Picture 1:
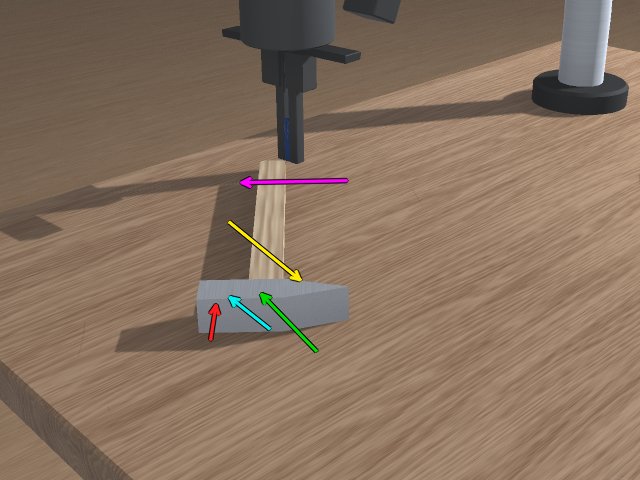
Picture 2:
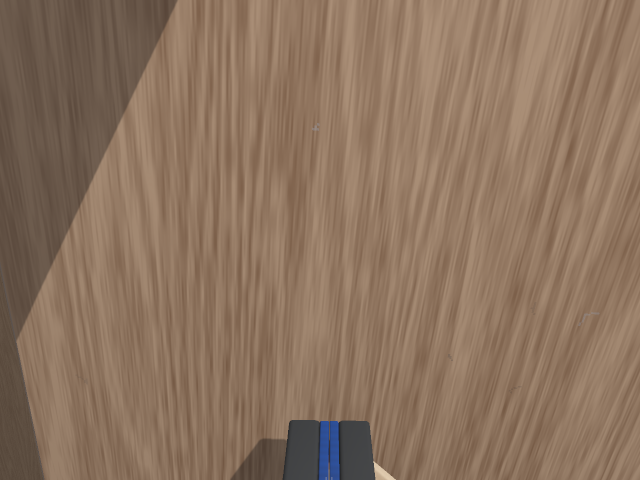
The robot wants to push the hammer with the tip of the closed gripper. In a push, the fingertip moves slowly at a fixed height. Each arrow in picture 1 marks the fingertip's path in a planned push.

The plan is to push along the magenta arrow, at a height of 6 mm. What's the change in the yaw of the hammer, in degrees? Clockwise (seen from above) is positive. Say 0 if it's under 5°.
-13
